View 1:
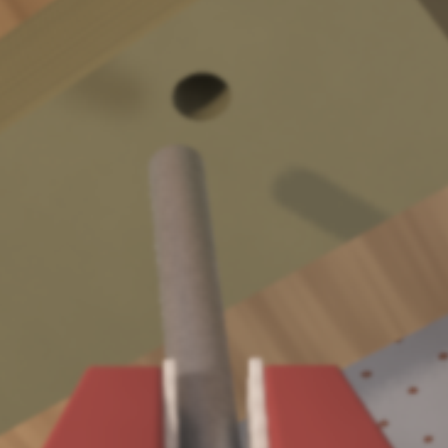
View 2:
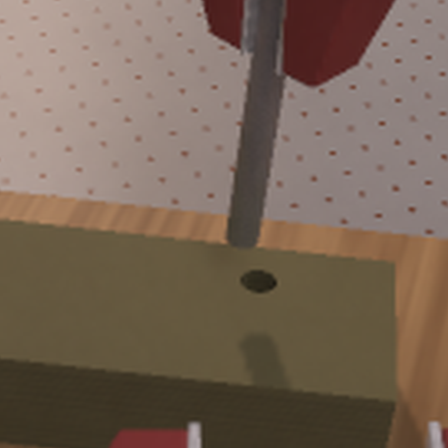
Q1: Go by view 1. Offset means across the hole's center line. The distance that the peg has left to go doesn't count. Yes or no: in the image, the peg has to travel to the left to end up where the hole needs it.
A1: No
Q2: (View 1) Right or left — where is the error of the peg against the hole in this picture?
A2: Left
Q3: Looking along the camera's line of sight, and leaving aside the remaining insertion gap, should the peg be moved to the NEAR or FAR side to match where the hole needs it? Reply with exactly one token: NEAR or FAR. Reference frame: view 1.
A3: NEAR
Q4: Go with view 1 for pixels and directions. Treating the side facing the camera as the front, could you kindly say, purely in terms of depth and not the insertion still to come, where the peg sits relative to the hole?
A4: Behind it
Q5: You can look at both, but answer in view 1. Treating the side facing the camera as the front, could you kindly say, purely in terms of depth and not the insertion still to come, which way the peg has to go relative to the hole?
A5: Toward the front
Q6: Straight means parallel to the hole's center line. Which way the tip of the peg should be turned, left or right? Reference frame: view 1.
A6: It should be turned to the right.
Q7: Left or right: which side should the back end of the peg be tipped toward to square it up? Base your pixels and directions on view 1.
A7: Left
